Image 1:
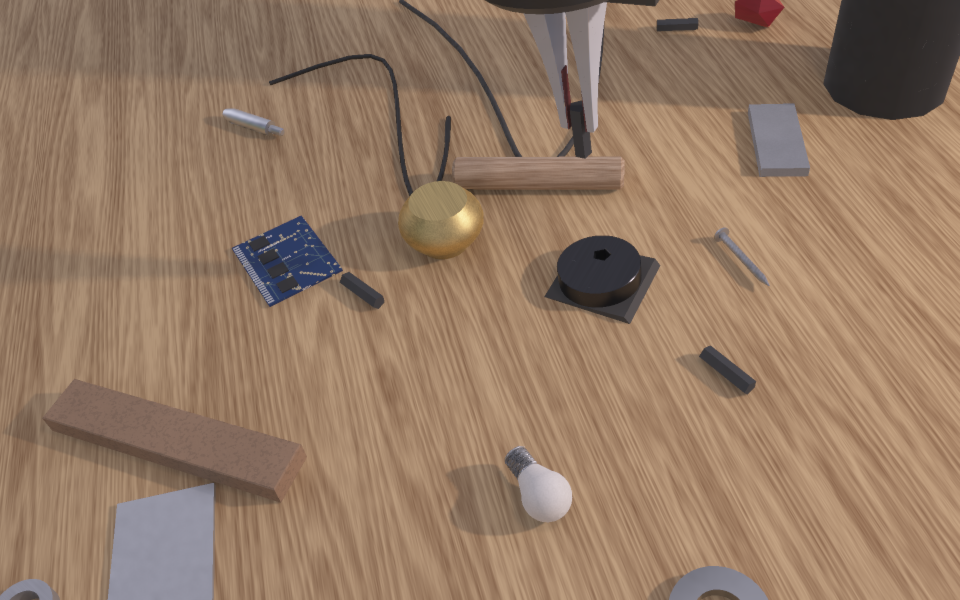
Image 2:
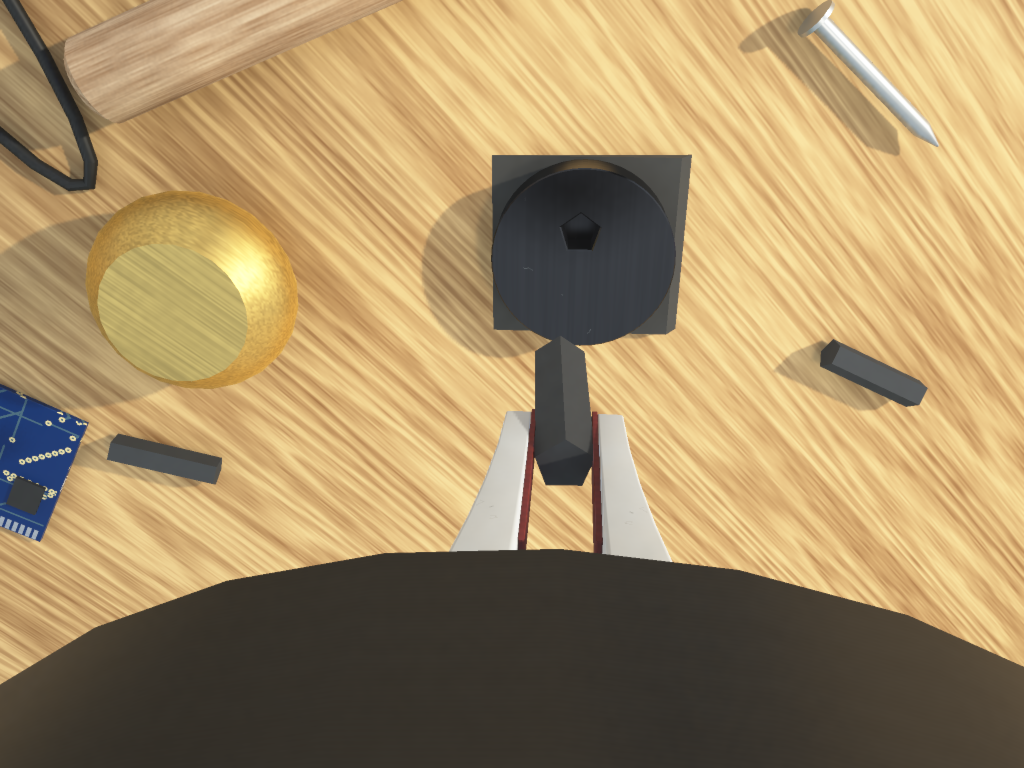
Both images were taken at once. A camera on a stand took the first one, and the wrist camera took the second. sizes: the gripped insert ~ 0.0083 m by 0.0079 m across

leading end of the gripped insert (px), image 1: (583, 153)
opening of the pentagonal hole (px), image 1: (601, 254)
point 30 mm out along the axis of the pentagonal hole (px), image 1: (597, 212)
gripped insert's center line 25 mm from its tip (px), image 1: (578, 113)
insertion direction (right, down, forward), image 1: [0.17, 0.69, 0.70]
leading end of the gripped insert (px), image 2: (559, 358)
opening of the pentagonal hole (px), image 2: (580, 233)
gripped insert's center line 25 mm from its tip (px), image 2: (563, 446)
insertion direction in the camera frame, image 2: [0.07, -0.44, 0.90]
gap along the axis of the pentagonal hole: 69.2 mm
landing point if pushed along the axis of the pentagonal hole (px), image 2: (565, 242)
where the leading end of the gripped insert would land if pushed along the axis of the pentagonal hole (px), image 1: (594, 255)
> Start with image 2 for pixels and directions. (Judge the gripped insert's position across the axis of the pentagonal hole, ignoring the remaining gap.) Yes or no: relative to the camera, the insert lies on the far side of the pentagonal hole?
Yes
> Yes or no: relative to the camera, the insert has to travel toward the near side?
Yes
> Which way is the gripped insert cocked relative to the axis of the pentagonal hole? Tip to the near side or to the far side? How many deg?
near side, 6 degrees
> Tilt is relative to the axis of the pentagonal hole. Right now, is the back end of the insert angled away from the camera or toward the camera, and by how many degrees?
Away from the camera, 6 degrees
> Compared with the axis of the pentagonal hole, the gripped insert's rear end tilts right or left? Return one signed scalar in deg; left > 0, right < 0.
-3
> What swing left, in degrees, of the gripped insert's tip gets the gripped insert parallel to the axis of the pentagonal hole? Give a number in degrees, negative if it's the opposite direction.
-3
